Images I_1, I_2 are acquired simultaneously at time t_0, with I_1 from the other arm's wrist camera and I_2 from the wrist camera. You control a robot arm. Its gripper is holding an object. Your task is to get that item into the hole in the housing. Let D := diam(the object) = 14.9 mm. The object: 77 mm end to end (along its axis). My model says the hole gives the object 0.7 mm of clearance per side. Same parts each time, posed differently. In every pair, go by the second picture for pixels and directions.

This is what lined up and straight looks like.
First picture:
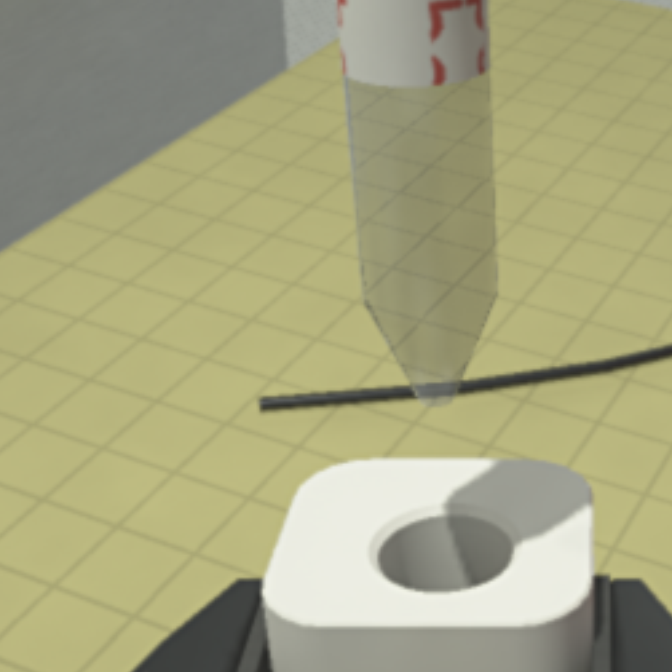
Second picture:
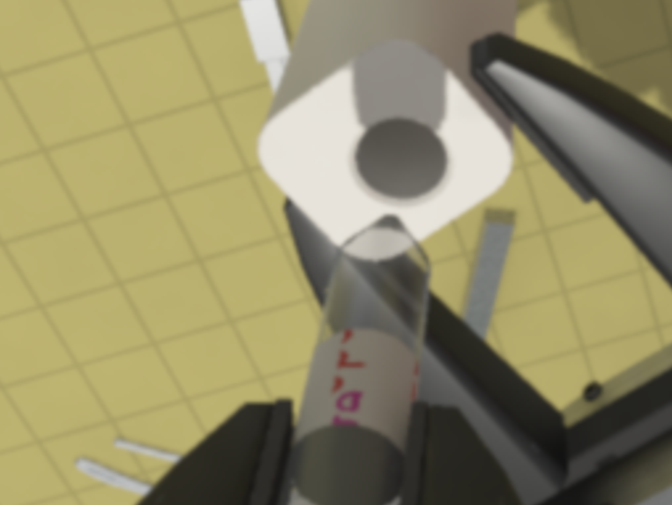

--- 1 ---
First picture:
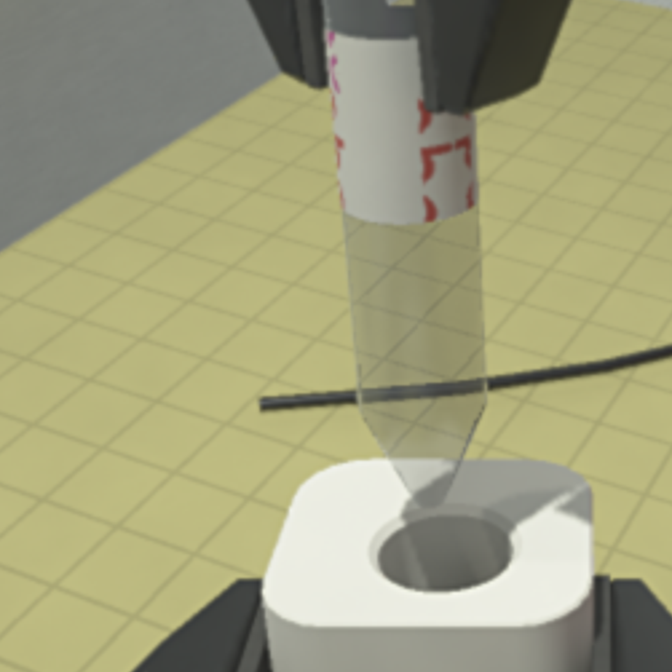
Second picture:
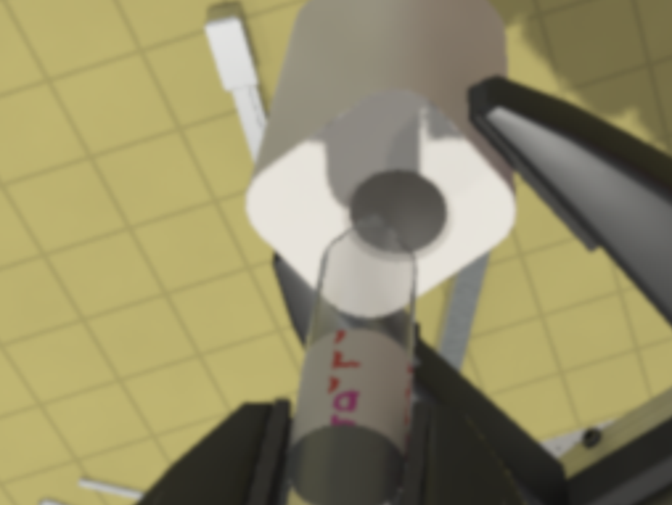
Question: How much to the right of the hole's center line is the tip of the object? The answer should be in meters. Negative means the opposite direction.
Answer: -0.0038
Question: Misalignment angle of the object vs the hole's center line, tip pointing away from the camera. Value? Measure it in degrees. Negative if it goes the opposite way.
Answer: 0
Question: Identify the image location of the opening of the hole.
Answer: (398, 215)
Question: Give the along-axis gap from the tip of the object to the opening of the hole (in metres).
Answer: 0.0044 m

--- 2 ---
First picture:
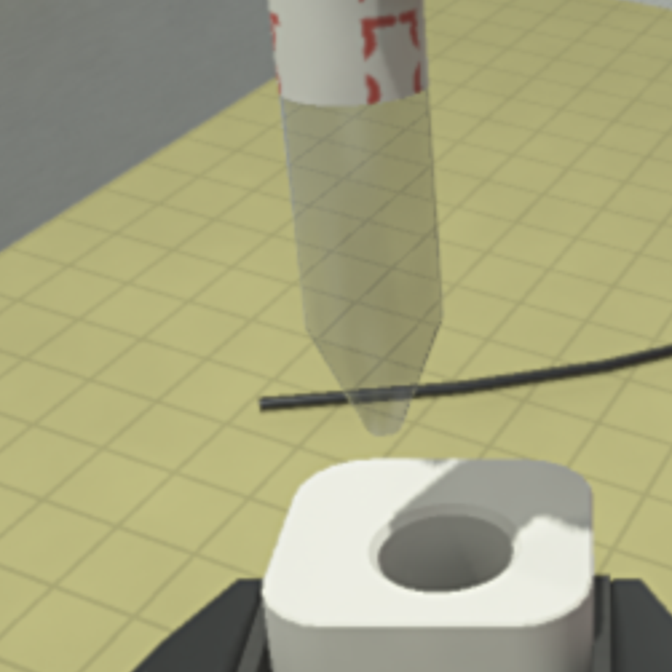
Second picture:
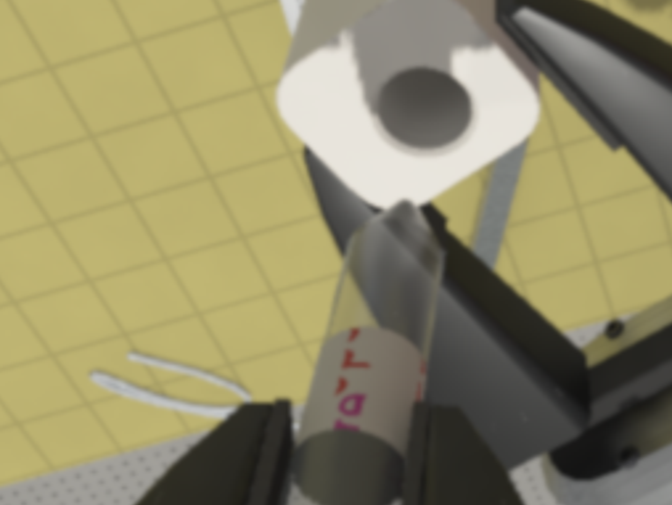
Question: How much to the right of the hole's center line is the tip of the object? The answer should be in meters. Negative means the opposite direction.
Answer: -0.0010
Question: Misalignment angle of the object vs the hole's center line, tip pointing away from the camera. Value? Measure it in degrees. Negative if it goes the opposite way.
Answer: 1
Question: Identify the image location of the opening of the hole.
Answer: (424, 112)
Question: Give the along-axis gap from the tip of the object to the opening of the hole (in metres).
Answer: 0.0185 m

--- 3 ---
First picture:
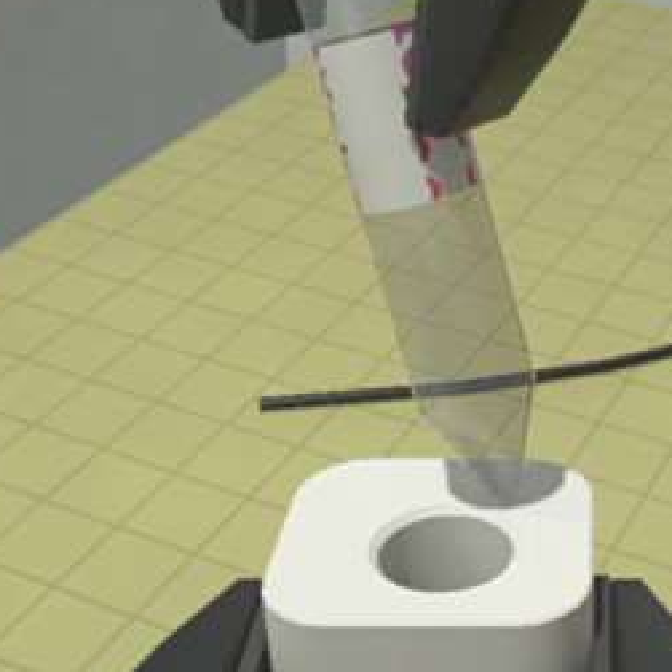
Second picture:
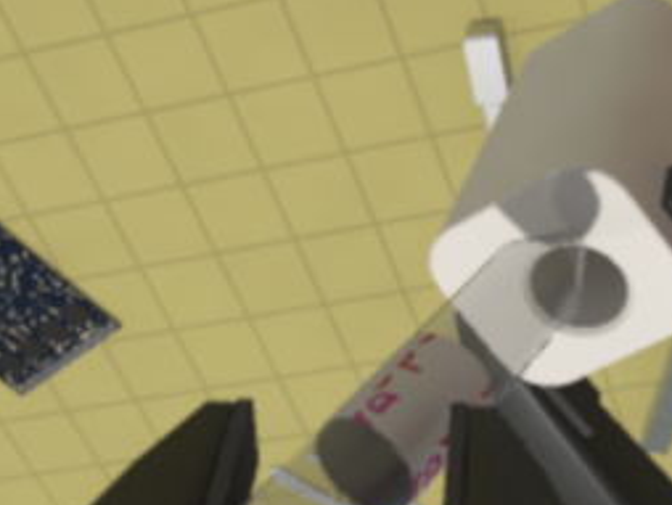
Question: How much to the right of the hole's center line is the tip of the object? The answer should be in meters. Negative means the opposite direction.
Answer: -0.0029
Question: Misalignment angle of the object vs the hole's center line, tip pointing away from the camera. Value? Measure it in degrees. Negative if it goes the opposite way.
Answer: -5
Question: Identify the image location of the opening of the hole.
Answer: (577, 290)
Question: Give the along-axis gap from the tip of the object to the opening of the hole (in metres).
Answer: 0.0020 m

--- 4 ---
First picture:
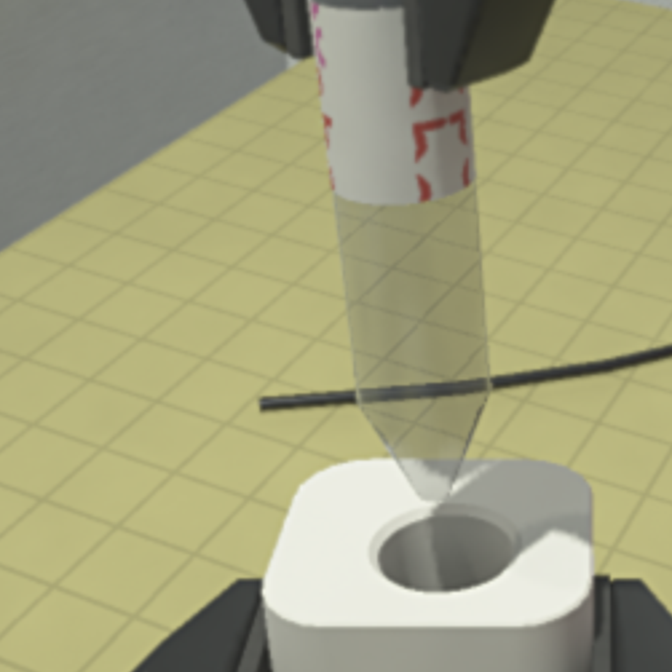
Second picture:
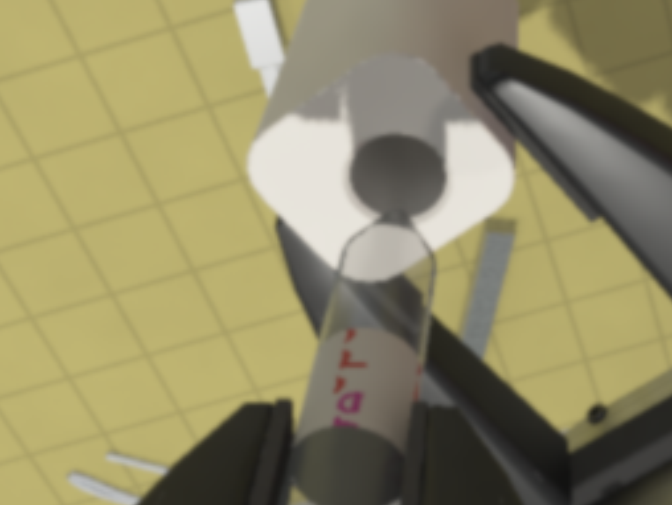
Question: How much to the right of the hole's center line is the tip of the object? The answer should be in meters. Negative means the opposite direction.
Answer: 0.0010
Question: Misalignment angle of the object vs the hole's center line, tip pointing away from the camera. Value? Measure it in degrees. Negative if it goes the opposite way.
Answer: -1
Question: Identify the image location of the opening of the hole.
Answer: (397, 179)
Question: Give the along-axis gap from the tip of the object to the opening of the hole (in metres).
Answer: 0.0087 m
